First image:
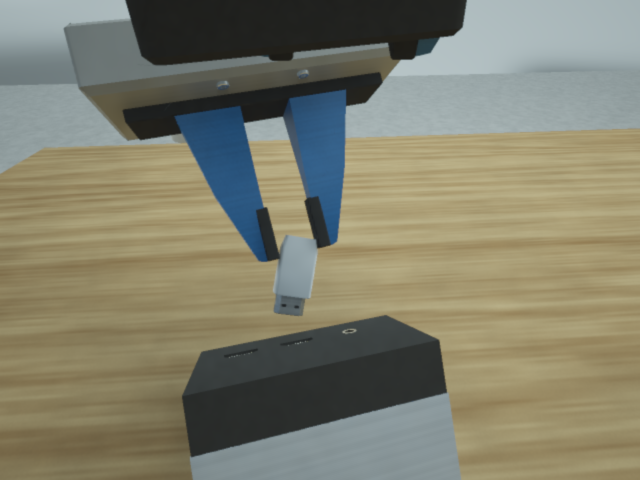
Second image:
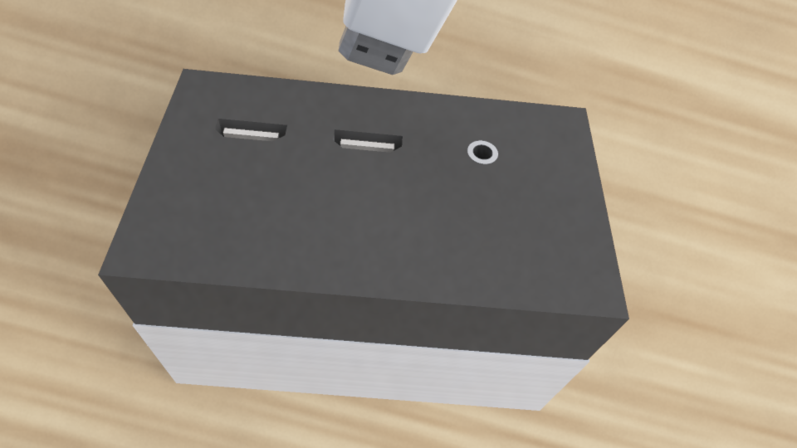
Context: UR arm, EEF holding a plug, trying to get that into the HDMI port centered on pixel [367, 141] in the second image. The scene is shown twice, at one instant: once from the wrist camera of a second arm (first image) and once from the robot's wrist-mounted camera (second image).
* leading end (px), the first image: (288, 314)
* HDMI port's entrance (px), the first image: (296, 342)
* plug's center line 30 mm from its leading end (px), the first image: (298, 251)
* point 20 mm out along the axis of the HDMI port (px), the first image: (290, 297)
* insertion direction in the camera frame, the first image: [0.15, 0.99, 0.00]
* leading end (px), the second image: (370, 61)
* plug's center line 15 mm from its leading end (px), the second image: (397, 3)
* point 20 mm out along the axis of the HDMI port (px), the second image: (371, 64)
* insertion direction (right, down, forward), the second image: [-0.08, 0.56, 0.82]
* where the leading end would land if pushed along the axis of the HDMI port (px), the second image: (368, 98)
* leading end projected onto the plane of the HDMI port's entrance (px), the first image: (291, 335)

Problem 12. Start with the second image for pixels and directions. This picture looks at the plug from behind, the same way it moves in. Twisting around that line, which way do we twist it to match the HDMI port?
Clockwise.

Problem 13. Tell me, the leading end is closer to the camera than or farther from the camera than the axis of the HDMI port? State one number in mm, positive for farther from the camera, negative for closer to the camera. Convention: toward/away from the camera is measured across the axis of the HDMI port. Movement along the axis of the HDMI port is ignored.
13

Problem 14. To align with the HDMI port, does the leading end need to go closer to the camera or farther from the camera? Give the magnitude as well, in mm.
closer, 13 mm

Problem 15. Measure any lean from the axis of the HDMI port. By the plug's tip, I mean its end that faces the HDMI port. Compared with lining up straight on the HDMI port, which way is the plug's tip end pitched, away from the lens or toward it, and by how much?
Away from the lens, 4°

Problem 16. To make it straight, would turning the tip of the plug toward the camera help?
Yes

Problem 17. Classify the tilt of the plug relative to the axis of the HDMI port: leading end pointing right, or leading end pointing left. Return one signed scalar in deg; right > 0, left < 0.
-17

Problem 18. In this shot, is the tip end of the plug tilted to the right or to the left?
It's tilted to the left.
